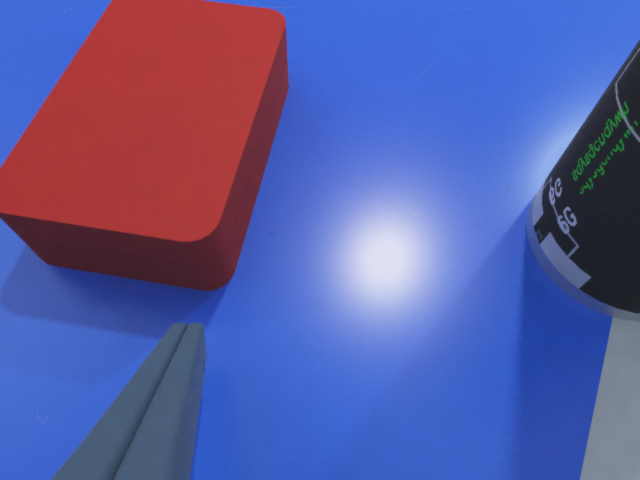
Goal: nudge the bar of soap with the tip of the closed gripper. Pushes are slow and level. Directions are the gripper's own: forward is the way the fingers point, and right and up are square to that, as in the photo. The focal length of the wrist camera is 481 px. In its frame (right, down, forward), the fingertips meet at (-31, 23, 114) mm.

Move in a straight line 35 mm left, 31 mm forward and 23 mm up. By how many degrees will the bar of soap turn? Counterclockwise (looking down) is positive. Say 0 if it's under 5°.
-17

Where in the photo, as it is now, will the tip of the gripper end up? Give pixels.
(82, 205)

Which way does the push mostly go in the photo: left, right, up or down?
up

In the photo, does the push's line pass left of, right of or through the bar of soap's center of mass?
Left of it

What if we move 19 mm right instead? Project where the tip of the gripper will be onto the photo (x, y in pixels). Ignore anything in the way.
(272, 338)
